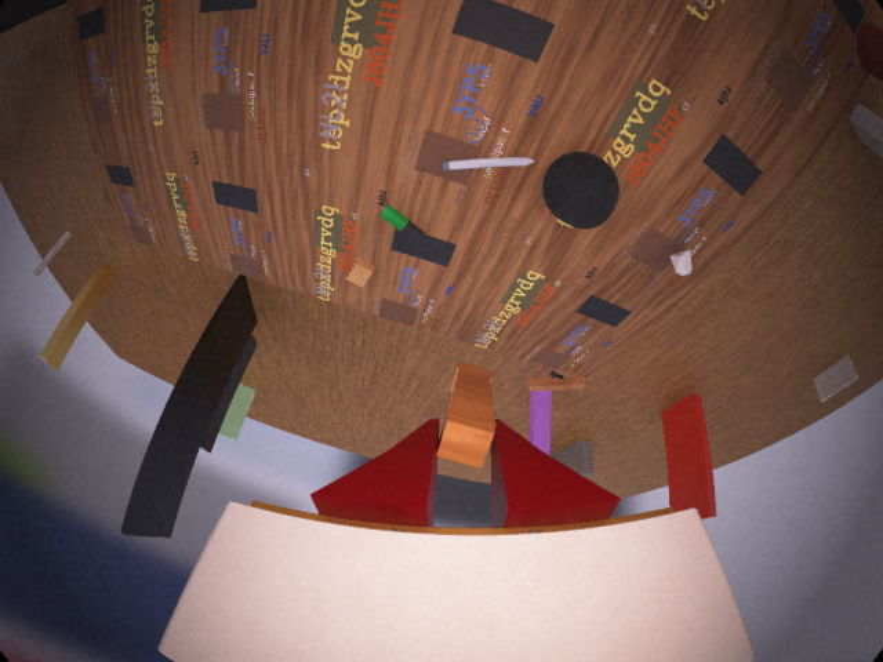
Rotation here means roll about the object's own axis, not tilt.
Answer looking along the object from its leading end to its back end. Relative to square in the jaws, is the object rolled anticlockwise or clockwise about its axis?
Anticlockwise
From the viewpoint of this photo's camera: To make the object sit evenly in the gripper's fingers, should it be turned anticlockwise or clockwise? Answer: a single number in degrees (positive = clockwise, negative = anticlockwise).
-15
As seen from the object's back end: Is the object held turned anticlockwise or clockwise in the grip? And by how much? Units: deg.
Clockwise, 15 degrees
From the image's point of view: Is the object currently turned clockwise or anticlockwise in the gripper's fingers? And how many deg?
Clockwise, 15 degrees
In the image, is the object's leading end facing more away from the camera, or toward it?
Away
